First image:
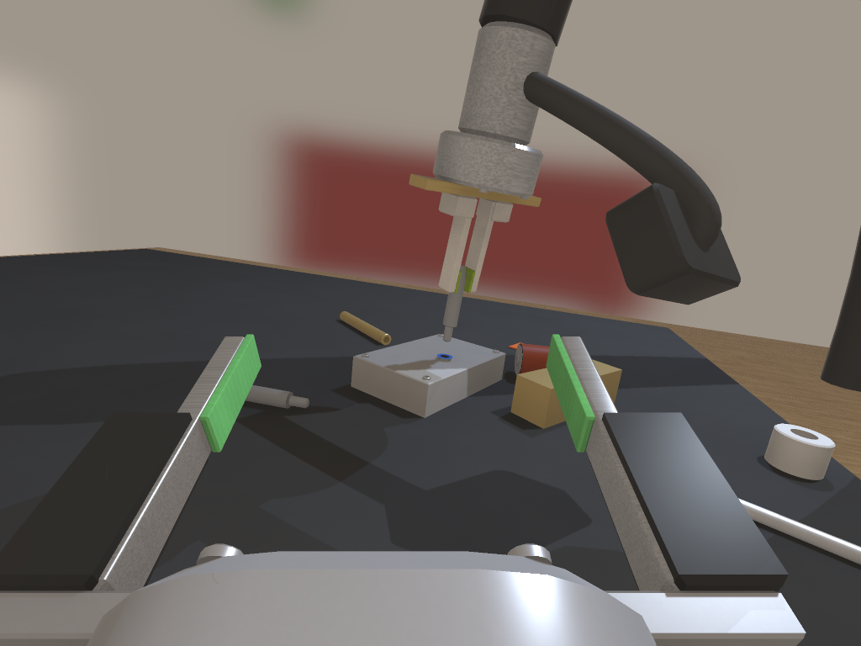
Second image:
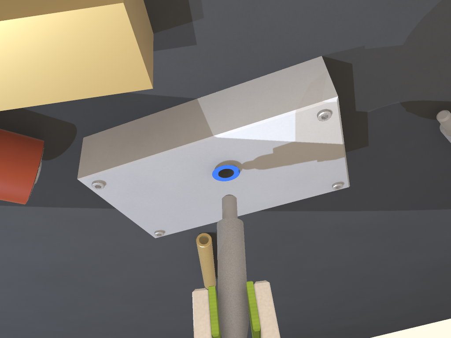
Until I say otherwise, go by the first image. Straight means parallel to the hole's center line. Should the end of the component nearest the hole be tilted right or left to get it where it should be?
right

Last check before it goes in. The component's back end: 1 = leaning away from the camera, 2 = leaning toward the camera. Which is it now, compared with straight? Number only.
1
